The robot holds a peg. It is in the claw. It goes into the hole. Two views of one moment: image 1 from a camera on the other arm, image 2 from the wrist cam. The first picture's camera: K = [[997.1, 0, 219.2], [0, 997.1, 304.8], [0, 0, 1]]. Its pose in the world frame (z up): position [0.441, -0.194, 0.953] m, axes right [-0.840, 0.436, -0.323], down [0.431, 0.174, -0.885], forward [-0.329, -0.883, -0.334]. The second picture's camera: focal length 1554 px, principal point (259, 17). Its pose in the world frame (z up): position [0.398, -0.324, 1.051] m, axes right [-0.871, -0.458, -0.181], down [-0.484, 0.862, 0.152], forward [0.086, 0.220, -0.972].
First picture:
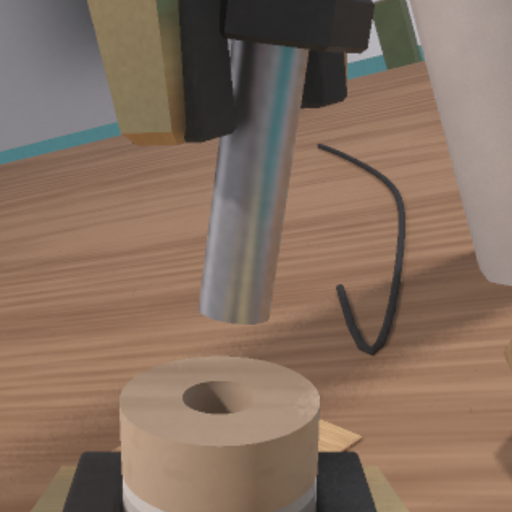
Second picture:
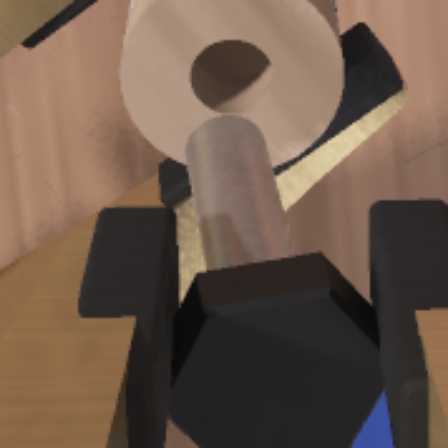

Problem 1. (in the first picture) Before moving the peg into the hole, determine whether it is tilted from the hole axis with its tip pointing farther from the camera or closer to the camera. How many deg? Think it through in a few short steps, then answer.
If it were straight, the peg would be seen about 68° from end-on
It's seen about 73° from end-on
Its back end leans 73 - 68 = 5° farther from the camera, so its tip points closer to the camera
So: closer, 5°
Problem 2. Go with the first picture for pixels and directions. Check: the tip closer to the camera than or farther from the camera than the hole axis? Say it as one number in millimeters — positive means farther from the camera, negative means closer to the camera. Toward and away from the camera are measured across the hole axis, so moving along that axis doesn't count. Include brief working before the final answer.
The first picture: tip at (233, 312), hole at (219, 397)
The second picture: tip at (225, 149), hole at (232, 77)
Let g be the gap along the axis, d the offset away from the first picture's camera, and s the offset to the right in the first picture
s ≈ 1.4 mm
In the first picture it looks 8.5 mm out along the axis: 0.9 g + 0.44 d = 8.5
In the second picture it looks -0.4 mm across the axis (right is positive): 0.79 d + 0.61 s = -0.4
Solving: g = 10.2 mm, d = -1.6 mm
So: -1.6
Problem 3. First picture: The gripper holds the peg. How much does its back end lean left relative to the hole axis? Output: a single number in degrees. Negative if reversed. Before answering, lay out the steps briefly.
Tip at (233, 312)
30 mm back along its center line: (275, 5)
If it were straight, that would be at (235, 3)
The difference has a component of 41.2 px right
At about 10.96 px/mm, that's 41.2 / 10.96 = 3.8 mm
Its back end leans asin(3.8 / 30) = 7° that way, so its tip points left
So: -7
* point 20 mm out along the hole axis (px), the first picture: (219, 215)
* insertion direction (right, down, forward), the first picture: [0.00, 0.93, 0.36]
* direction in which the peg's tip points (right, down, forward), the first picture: [-0.13, 0.95, 0.29]
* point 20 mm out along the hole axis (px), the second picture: (229, 185)
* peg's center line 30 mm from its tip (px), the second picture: (275, 371)
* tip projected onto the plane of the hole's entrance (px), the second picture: (227, 97)
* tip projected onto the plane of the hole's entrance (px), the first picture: (233, 404)
